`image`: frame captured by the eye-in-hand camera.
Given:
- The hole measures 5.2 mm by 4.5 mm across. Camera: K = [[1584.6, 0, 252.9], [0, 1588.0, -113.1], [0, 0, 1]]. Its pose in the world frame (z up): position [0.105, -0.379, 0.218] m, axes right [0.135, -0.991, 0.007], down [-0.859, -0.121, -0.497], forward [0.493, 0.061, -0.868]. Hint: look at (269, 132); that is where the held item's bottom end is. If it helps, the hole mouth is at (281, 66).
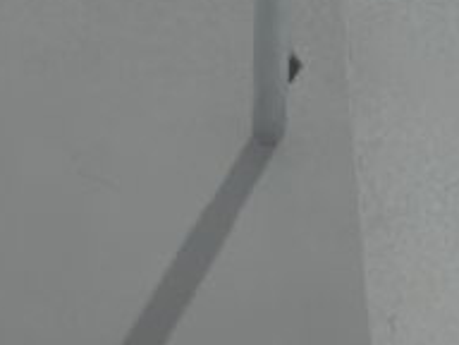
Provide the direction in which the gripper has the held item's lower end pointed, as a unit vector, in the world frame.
[0.01, 0.00, -1.00]

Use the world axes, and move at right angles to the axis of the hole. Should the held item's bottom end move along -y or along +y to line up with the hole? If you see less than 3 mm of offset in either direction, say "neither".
neither

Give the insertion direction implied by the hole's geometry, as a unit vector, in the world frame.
[0.00, 0.00, -1.00]

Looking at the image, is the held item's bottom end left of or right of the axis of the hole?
Left

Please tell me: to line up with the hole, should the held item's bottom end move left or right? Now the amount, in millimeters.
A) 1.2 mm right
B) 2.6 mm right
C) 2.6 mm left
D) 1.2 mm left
A

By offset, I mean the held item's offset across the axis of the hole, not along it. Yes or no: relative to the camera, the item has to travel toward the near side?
No

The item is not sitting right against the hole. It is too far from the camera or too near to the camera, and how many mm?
Too near to the camera, by 9.7 mm.

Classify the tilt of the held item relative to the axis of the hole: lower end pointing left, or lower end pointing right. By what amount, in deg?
0 degrees
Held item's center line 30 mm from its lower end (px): (271, 42)
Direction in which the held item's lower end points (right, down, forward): [0.00, 0.49, 0.87]
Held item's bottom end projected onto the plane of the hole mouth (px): (269, 133)
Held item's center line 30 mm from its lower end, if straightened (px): (273, 39)
